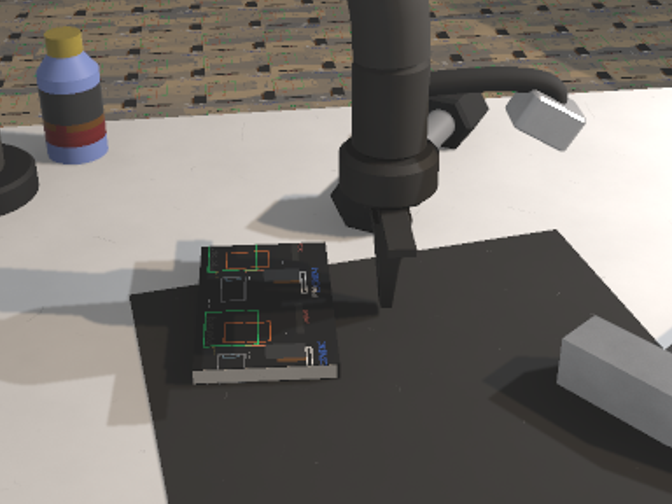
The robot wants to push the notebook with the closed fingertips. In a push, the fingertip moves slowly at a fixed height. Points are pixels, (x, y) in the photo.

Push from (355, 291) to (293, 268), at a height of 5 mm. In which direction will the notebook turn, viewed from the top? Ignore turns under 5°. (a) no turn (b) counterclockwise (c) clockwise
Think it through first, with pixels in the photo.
In the photo, it goes mostly left.
The center of mass is at (265, 307).
The push's line passes above the center of mass.
Pushing left, above the center of mass, turns it counterclockwise.
Answer: b
